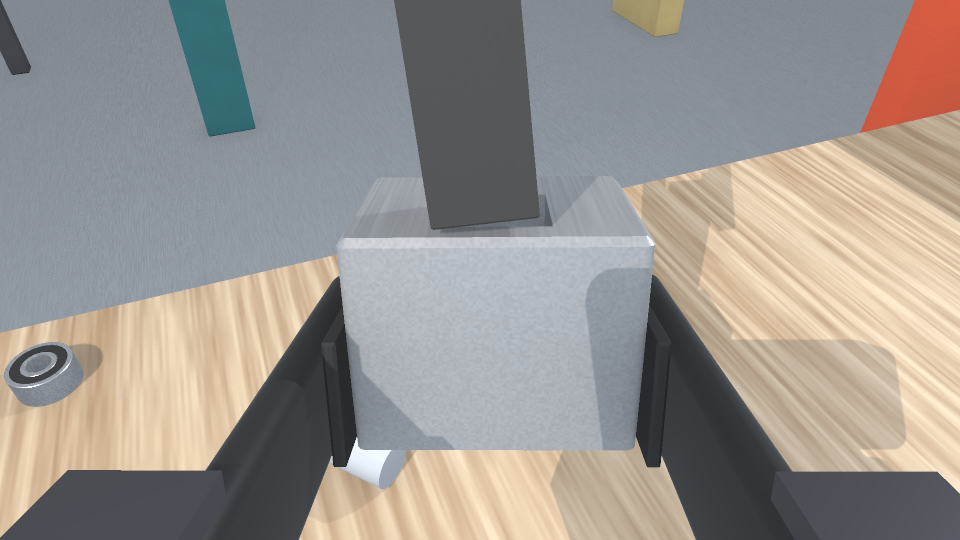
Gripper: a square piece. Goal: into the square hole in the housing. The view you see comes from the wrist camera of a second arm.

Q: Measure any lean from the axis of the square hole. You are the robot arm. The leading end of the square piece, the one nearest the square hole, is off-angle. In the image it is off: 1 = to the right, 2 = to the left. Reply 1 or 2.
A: 1
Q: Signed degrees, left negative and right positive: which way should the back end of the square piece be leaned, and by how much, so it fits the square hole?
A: +6°
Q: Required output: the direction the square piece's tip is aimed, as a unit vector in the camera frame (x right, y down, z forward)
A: [0.12, 0.91, 0.40]
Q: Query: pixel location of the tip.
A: (484, 207)
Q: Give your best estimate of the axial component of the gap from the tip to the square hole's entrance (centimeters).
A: 0.22
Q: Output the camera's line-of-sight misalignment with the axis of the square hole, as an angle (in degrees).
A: 71
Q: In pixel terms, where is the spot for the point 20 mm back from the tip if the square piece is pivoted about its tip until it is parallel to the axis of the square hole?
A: (483, 82)
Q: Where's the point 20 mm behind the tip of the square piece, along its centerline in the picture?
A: (469, 83)
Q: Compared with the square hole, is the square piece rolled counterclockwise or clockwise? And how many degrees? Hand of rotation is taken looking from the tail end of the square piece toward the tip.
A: 1° counterclockwise
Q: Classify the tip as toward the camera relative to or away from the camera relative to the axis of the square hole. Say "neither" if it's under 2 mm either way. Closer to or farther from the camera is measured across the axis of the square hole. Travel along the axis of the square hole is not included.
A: Toward
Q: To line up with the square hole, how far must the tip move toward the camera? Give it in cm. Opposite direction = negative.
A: -0.53
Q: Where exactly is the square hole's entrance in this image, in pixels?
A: (499, 209)
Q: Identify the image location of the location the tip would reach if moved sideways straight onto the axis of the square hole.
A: (499, 197)
